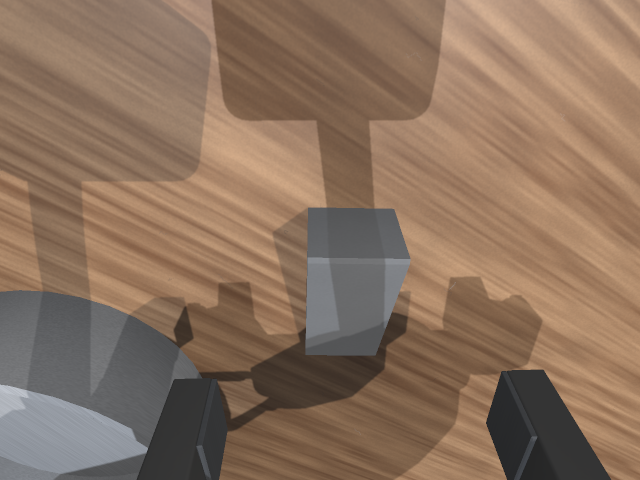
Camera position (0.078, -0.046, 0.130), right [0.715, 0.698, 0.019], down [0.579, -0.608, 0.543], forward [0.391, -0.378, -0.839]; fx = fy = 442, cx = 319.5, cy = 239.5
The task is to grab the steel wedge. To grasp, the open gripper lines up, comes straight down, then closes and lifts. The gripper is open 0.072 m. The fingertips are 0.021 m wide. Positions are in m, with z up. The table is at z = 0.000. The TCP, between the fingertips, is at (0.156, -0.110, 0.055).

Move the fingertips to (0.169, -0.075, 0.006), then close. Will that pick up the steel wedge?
No.

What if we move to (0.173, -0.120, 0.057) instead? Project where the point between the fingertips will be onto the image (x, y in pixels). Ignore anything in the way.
(373, 452)

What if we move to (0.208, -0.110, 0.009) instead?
(436, 360)

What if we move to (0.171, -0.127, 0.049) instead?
(349, 433)

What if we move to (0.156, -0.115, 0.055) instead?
(342, 411)
